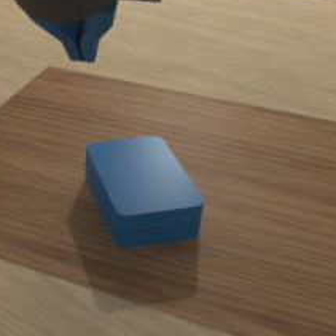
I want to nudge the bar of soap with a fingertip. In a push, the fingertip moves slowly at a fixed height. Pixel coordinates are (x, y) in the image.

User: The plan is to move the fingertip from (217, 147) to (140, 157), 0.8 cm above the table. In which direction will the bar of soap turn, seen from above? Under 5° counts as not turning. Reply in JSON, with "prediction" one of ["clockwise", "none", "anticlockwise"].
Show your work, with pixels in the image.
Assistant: In the image, it goes mostly left.
The center of mass is at (139, 187). Projected to the push's height, it's at (139, 192).
The push's line passes above the center of mass.
Pushing left, above the center of mass, turns it counterclockwise.
Answer: {"prediction": "anticlockwise"}
